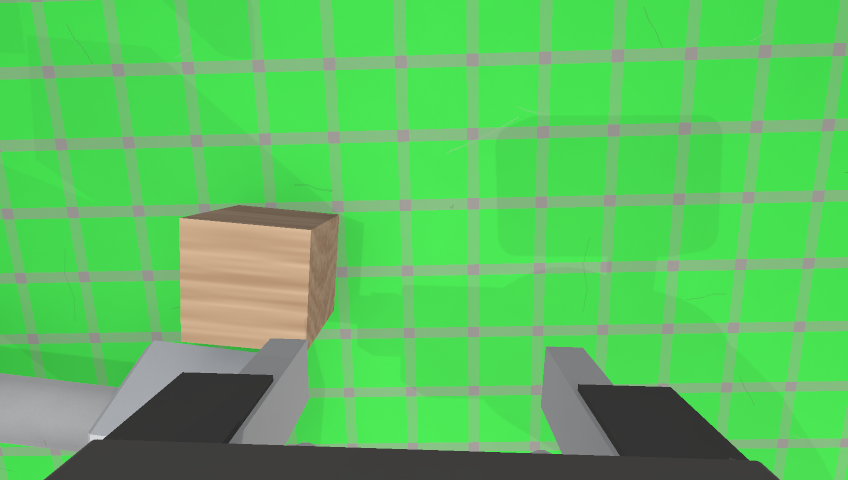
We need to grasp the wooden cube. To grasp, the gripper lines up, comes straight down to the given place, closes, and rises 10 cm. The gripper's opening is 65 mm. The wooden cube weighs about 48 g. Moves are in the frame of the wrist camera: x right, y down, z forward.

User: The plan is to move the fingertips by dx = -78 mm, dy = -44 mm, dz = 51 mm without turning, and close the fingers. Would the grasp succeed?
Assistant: No.
